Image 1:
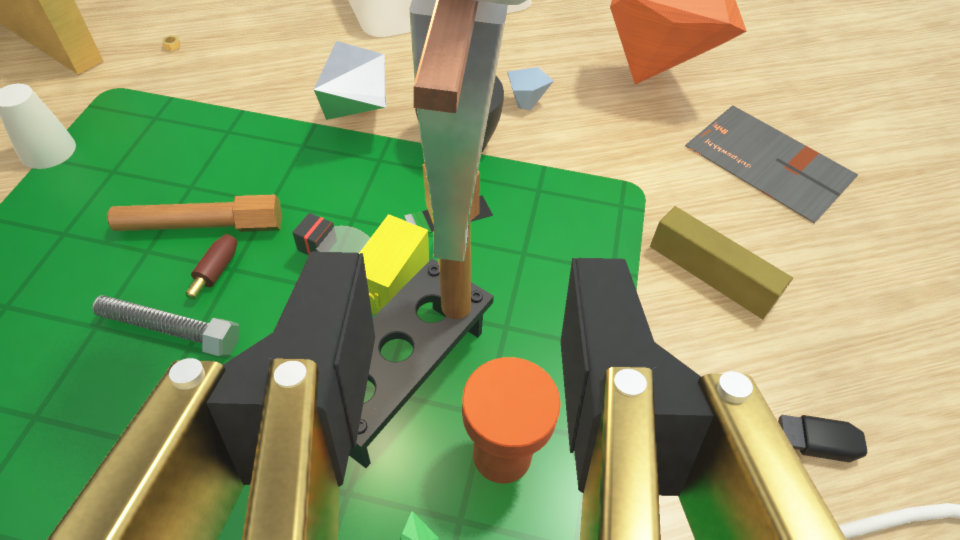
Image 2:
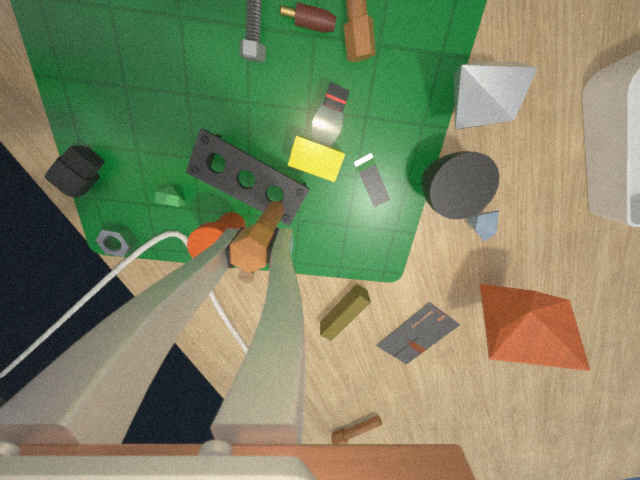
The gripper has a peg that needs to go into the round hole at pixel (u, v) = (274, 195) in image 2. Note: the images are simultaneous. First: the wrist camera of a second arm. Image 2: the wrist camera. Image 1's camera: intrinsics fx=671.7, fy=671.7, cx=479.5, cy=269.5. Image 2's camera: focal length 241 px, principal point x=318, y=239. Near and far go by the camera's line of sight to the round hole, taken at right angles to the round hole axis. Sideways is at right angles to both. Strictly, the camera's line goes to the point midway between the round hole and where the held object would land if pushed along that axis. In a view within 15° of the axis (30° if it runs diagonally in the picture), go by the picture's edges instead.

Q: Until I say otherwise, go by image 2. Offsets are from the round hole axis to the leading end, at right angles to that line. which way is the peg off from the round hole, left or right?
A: right
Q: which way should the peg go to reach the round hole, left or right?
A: left
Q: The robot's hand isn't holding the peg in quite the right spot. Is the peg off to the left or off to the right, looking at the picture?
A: It's off to the right.
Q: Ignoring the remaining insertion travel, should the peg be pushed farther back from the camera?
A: No.
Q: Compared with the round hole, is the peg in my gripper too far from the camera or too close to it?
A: It's too far from the camera.
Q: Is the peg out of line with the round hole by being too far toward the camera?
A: No
